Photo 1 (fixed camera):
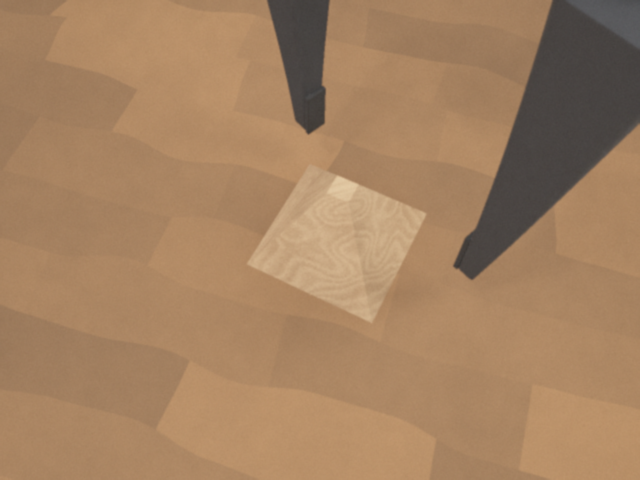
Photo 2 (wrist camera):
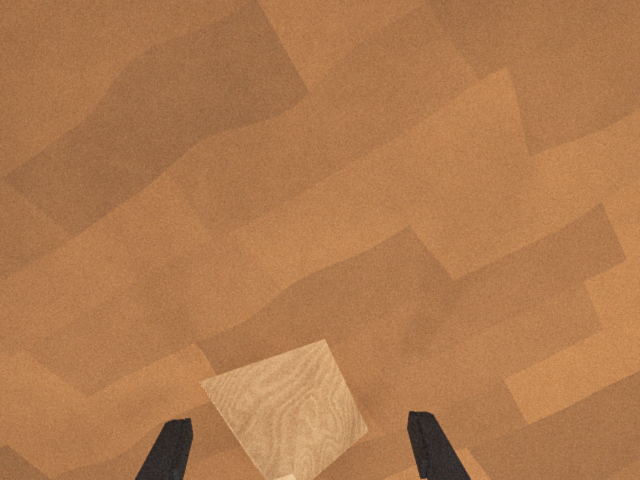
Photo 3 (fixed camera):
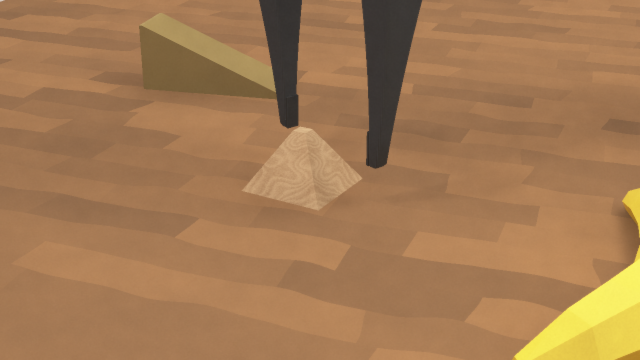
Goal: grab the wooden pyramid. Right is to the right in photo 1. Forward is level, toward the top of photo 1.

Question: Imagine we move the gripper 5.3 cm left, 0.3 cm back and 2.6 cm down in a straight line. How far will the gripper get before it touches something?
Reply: About 2.9 cm
